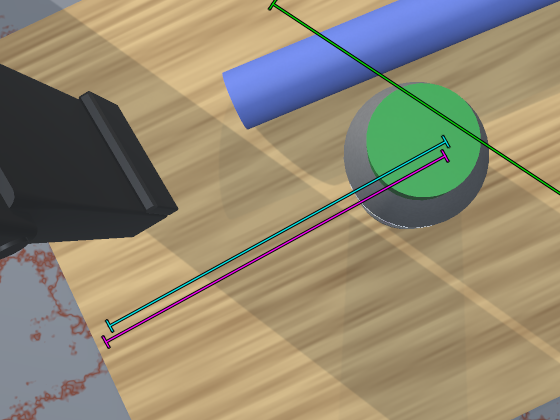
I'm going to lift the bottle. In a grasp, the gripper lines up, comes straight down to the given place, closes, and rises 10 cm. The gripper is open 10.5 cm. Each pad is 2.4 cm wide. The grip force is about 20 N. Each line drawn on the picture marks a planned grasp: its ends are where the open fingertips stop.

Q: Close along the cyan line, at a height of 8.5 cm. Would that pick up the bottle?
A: No.
